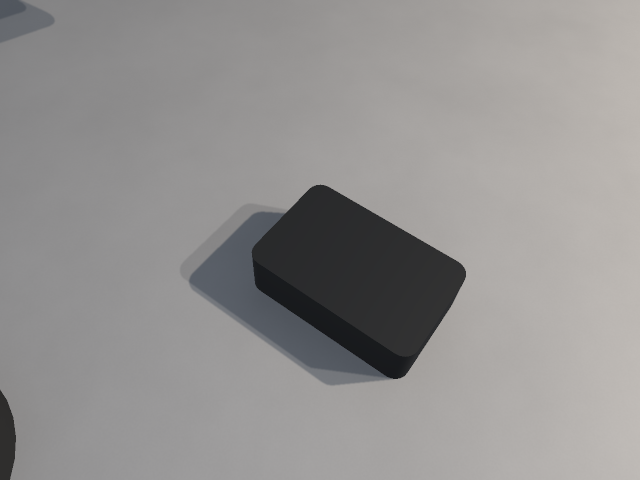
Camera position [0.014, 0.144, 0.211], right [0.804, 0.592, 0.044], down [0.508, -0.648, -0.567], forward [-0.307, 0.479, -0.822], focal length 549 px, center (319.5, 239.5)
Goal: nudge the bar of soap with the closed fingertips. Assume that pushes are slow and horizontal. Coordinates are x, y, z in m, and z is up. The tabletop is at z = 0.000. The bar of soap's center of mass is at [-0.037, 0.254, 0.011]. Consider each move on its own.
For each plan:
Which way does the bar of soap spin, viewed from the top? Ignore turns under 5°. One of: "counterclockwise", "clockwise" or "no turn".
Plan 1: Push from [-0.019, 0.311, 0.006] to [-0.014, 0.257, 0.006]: clockwise
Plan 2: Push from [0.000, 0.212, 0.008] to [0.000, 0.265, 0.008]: counterclockwise
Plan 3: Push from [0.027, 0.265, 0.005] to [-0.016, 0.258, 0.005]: no turn
